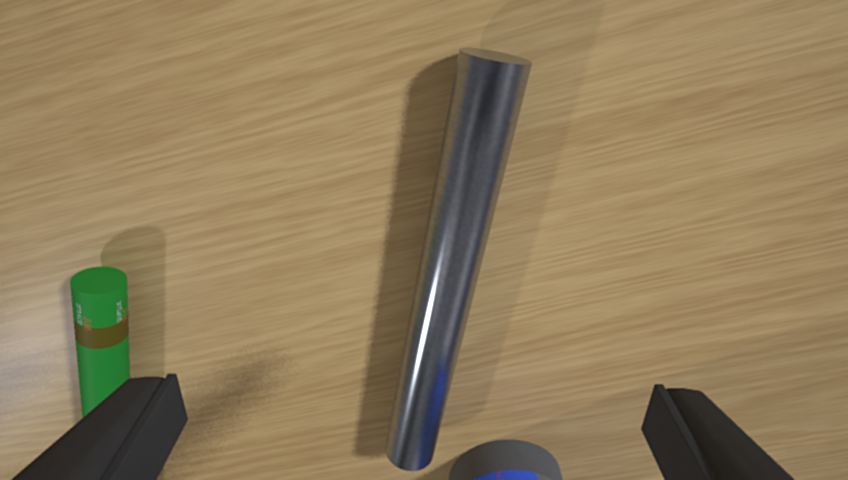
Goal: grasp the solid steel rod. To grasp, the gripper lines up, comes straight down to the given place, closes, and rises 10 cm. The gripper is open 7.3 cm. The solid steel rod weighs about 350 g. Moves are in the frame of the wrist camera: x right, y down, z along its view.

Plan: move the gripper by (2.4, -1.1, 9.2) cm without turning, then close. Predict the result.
It's held firmly, and lifts cleanly.

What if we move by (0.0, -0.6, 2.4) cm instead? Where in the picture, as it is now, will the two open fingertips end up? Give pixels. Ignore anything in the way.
(237, 330) and (596, 338)

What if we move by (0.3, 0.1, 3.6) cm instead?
(269, 354) and (591, 361)

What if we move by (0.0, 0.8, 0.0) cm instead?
(183, 449) and (646, 458)

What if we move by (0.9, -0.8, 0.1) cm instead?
(243, 345) and (698, 355)
